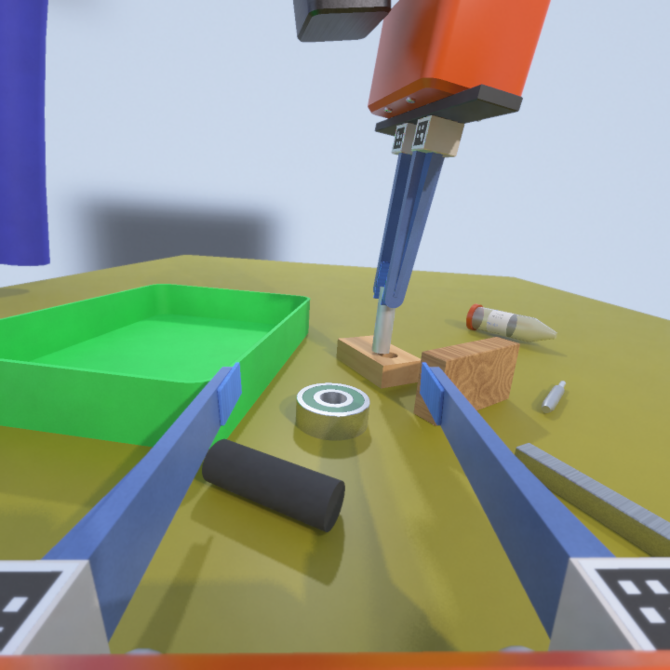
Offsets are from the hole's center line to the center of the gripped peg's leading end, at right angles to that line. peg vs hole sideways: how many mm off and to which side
6 mm, left

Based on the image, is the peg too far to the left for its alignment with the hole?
Yes

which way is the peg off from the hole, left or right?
left

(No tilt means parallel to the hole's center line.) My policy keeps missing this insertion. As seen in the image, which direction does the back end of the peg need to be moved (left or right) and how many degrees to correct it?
Left, 2 degrees
